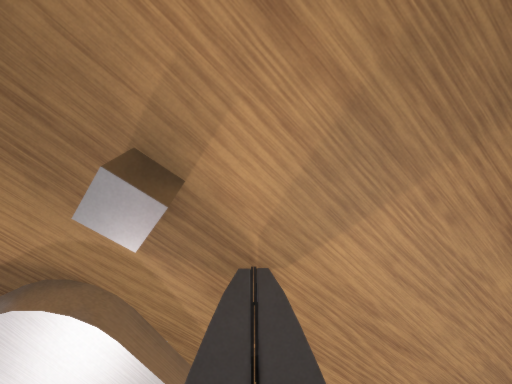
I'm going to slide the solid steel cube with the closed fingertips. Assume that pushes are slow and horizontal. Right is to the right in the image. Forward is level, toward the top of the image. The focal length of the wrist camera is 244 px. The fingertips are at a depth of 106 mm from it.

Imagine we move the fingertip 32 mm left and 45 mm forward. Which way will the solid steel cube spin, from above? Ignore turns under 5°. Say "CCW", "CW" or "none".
CCW

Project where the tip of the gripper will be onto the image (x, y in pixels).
(163, 188)

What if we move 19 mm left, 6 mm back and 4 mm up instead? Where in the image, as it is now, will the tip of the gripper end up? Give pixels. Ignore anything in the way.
(208, 300)

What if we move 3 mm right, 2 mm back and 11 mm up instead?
(262, 304)
